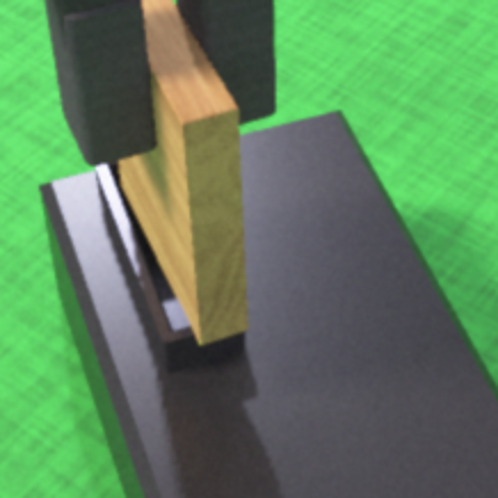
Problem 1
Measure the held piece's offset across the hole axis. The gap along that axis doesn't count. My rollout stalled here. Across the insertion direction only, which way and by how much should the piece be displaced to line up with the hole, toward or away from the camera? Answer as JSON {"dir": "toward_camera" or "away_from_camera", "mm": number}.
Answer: {"dir": "away_from_camera", "mm": 8}
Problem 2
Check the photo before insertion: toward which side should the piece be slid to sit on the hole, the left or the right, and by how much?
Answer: The left, 2 mm
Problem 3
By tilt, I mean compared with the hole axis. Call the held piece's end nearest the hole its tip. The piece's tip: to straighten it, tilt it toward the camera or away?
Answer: Away, by 2°.
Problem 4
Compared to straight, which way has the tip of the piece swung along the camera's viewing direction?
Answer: Toward the camera
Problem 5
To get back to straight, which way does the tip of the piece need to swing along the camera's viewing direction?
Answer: Away from the camera
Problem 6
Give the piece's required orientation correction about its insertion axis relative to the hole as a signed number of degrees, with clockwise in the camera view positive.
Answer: 3°
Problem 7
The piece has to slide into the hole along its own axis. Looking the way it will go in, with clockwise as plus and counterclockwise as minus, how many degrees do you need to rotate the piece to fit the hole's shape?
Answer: +3°
